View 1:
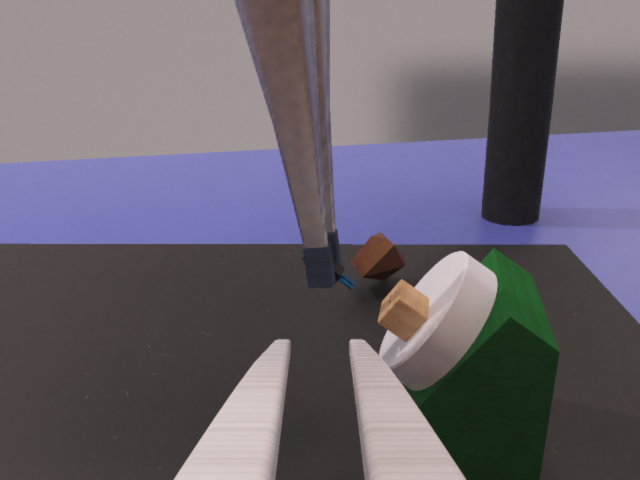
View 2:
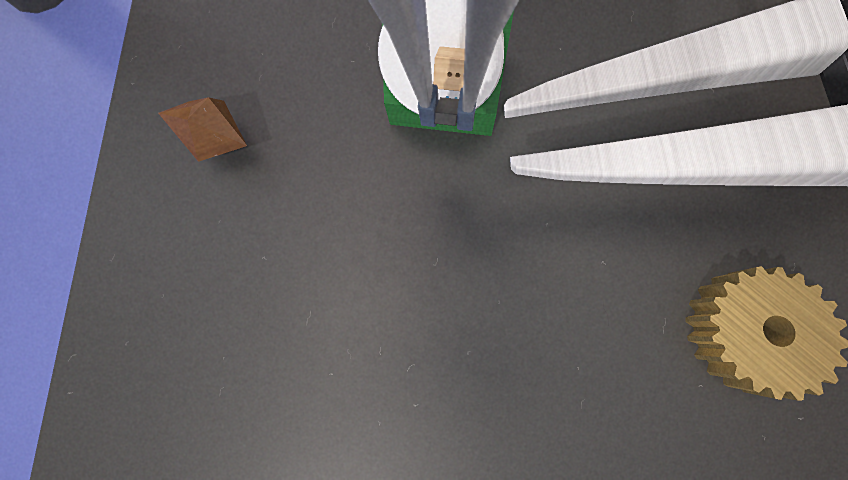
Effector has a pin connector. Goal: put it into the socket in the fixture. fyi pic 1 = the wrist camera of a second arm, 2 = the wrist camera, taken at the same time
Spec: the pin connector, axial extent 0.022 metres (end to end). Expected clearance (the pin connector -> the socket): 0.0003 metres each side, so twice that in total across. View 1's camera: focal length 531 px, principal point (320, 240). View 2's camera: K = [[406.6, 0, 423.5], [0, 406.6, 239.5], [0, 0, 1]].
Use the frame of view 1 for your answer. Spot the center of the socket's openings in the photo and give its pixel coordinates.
(389, 300)

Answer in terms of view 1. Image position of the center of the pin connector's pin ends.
(352, 286)

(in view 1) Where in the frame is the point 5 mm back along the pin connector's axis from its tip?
(342, 278)

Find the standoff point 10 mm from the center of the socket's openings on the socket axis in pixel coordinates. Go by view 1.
(368, 285)

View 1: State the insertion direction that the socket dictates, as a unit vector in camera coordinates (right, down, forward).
[0.82, 0.58, 0.05]

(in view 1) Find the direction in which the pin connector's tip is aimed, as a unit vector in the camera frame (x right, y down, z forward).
[0.78, 0.62, 0.07]

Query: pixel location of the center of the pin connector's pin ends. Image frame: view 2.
(451, 98)

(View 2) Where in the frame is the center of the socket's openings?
(453, 75)

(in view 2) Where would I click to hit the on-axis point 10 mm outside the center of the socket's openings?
(451, 84)

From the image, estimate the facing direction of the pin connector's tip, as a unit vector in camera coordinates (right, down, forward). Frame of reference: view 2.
[0.15, -0.61, 0.77]

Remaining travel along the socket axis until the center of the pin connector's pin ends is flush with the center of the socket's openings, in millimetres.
14 mm

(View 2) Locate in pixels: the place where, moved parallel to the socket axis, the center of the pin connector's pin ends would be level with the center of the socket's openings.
(455, 84)

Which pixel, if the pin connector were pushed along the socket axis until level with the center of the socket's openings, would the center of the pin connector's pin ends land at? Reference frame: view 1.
(383, 308)

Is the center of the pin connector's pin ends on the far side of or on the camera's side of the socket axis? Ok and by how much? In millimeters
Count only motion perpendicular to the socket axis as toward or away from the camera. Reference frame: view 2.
far side, 4 mm

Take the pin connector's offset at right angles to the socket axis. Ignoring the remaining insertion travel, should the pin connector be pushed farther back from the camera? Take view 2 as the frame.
No.

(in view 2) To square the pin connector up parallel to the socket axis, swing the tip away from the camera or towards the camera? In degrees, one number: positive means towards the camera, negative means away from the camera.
4
